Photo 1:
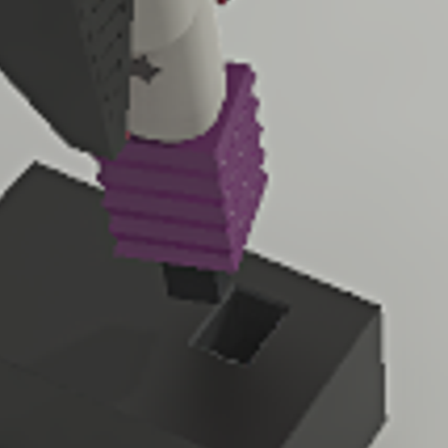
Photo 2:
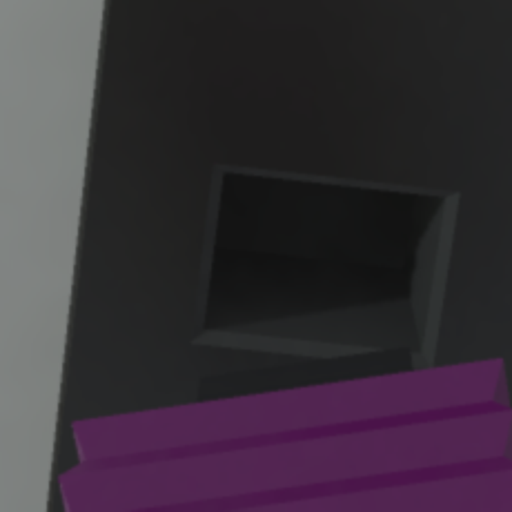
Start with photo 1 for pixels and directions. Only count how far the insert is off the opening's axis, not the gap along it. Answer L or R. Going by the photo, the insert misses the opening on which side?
L
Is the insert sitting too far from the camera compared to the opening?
Yes
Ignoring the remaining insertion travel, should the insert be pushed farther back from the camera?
No.
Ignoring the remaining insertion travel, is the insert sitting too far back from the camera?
Yes.
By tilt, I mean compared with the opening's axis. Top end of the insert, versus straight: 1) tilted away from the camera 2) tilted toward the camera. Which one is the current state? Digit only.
1
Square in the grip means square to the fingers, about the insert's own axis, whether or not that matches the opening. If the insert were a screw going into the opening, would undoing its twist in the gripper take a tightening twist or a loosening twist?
It would take a tightening twist of 10 degrees.
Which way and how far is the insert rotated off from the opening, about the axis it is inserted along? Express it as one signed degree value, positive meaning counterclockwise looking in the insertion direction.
+17°
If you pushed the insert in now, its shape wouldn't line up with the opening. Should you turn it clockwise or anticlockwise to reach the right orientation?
Turn it clockwise.
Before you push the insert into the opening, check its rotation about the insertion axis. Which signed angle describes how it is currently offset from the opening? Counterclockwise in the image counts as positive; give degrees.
+17°
